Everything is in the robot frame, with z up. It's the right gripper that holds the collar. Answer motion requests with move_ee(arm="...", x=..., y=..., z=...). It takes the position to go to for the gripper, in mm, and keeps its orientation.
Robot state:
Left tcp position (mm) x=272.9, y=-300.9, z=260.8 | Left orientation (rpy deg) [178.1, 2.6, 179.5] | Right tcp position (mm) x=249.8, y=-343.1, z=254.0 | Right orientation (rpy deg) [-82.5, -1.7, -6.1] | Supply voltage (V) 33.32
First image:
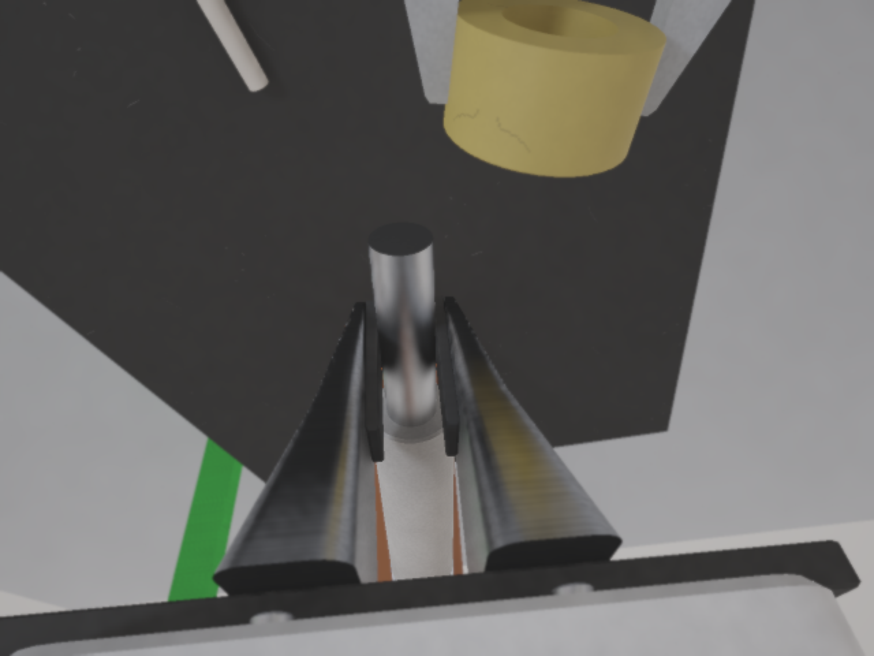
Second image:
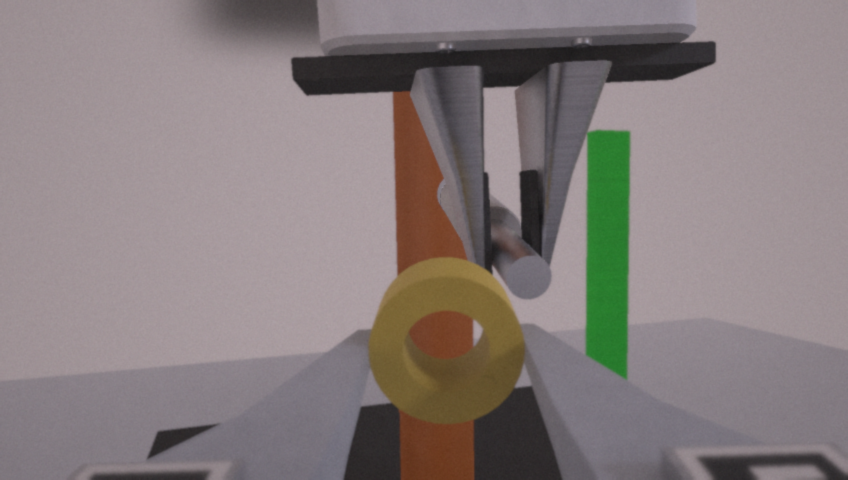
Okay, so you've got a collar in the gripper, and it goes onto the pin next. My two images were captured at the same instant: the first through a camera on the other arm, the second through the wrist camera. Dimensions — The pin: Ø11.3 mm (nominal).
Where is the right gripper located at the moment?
x=249.8, y=-343.1, z=254.0
